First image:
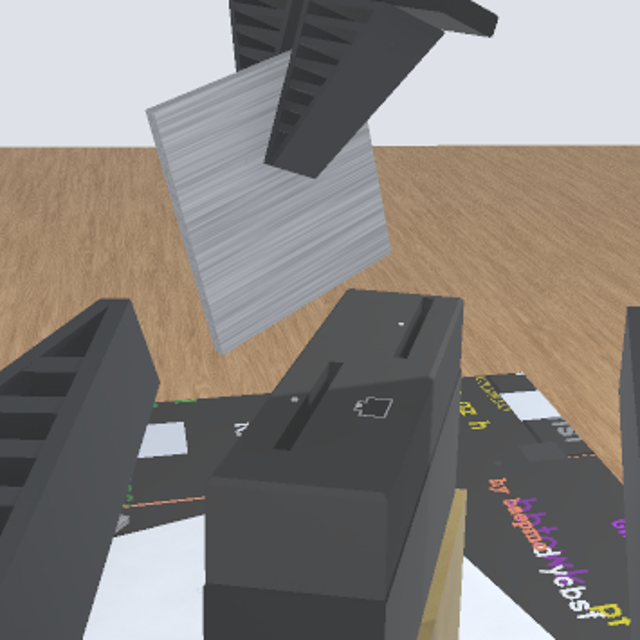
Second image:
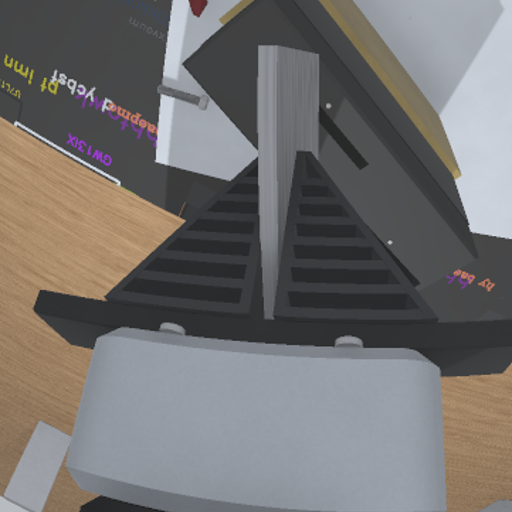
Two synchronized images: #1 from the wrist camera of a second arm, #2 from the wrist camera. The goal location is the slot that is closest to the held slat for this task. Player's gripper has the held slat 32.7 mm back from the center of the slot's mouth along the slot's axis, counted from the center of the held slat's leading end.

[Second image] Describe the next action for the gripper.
Tilt the held slat's tail end 6° to the right and 16° away from the viewer, pivoting on its leading end. Twist it 37° anticlockwise, as seen from its tail end. Move the held slat 1 mm away from the viewer. Then slide it straight in.
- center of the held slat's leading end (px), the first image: [308, 299]
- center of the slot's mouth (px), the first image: [311, 401]
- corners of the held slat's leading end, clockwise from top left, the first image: [215, 350], [383, 249], [391, 253], [223, 355]
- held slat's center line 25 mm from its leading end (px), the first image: [291, 224]
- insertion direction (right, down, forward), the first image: [-0.06, 0.97, 0.25]
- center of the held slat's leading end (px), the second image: [312, 144]
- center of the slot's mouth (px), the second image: [318, 112]
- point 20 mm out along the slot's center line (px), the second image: [314, 133]
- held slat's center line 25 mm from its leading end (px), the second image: [301, 157]
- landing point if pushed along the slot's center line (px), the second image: [319, 109]
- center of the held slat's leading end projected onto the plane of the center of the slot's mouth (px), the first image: [307, 402]
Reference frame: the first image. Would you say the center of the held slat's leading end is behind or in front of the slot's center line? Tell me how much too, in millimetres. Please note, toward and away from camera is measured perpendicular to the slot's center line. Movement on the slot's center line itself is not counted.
1 mm in front
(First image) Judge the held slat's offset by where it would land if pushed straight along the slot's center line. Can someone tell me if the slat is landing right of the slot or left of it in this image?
It's landing left of it.
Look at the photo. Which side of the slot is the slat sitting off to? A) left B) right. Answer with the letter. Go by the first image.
A
